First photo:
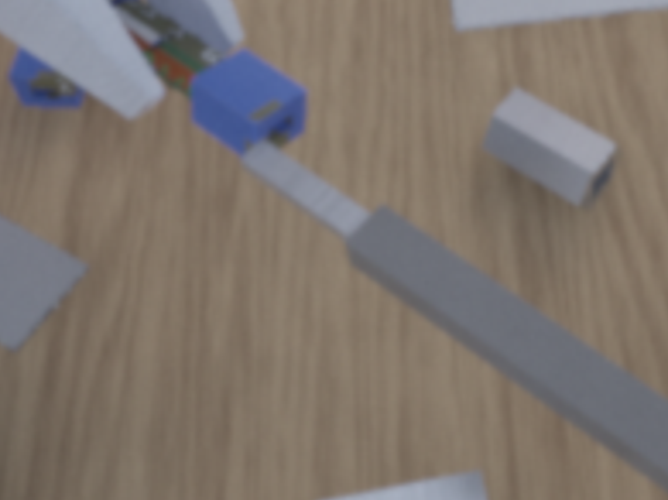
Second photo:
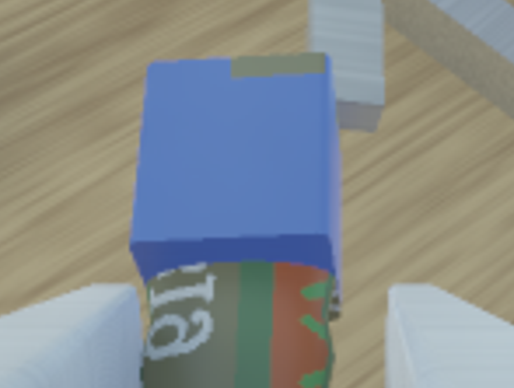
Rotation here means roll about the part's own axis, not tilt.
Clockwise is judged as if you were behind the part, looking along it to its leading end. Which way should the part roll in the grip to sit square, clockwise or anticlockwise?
clockwise
